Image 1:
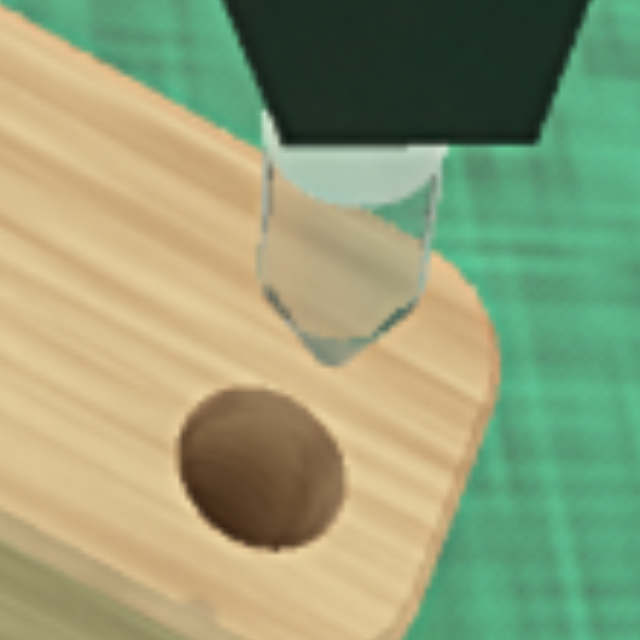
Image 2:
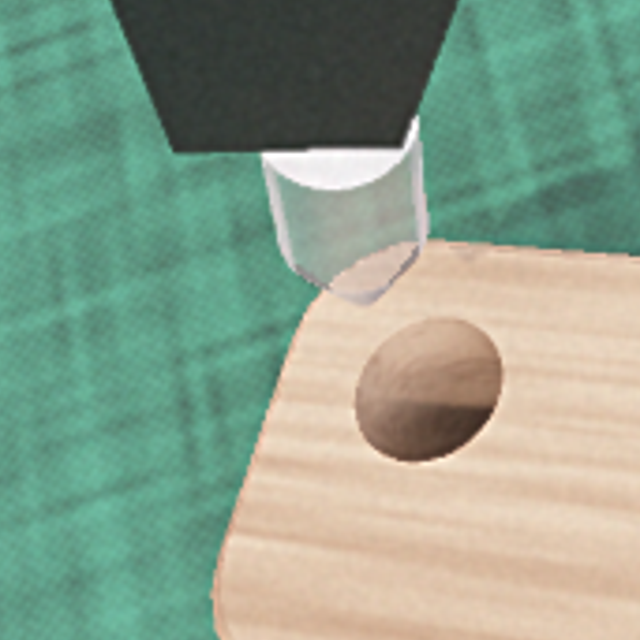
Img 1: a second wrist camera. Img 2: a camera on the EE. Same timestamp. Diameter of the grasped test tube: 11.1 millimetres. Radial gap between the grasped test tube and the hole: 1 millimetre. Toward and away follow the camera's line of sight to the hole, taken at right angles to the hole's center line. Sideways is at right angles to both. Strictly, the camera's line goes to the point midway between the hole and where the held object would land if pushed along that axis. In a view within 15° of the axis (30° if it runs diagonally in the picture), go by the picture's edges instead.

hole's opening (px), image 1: [262, 467]
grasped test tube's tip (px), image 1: [333, 350]
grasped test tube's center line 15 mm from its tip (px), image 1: [346, 222]
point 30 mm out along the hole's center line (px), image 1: [433, 260]
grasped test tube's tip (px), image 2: [362, 291]
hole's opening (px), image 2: [428, 388]
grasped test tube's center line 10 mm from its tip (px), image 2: [352, 225]
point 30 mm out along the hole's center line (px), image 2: [270, 207]
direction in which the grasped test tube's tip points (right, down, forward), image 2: [0.05, 0.57, 0.82]
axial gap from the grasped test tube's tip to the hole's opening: 16.7 mm
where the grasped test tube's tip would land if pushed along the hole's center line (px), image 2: [444, 387]
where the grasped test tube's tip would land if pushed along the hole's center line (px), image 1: [243, 460]
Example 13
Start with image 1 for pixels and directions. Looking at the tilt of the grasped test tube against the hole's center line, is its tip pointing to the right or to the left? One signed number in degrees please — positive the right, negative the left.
17
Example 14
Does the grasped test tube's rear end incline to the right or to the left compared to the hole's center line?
left
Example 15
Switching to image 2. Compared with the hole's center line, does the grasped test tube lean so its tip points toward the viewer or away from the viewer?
away
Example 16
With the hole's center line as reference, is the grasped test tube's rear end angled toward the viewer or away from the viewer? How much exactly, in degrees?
13 degrees toward
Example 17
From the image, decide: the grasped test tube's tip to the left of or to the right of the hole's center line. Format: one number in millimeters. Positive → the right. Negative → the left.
1.1
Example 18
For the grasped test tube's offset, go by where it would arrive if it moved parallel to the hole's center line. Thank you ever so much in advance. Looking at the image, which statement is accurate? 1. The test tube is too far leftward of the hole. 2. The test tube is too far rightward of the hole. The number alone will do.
2
